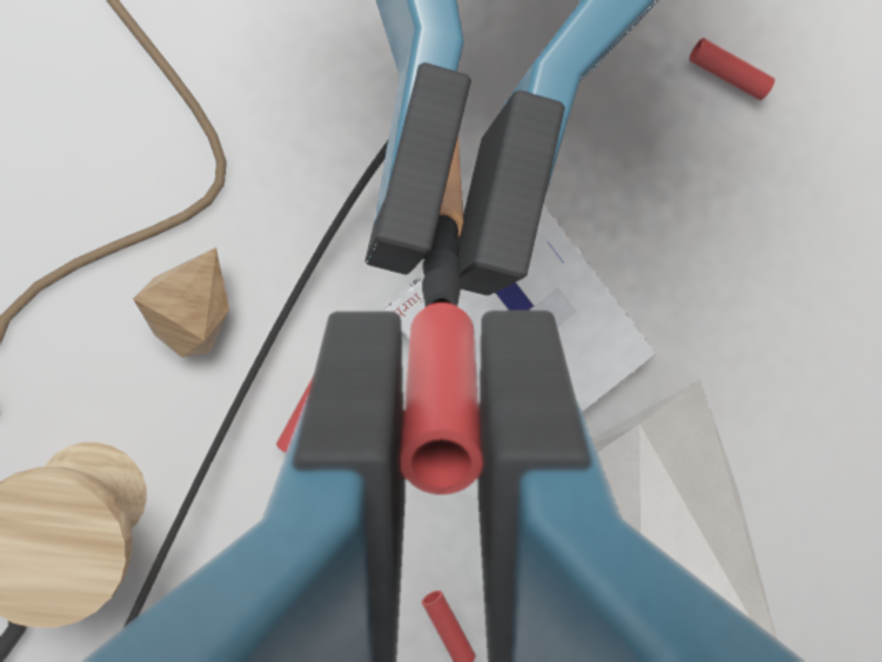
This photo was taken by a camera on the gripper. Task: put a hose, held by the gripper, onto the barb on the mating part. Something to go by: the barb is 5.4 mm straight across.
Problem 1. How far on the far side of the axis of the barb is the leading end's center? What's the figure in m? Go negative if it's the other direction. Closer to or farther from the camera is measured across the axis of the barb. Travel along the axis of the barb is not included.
0.000
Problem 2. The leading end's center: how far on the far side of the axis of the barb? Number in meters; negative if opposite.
0.000
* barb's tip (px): (441, 307)
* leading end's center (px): (442, 330)
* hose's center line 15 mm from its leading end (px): (441, 399)
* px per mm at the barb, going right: 7.8
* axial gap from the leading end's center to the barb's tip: 0.006 m
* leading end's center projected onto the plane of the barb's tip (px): (442, 307)
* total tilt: 0 deg
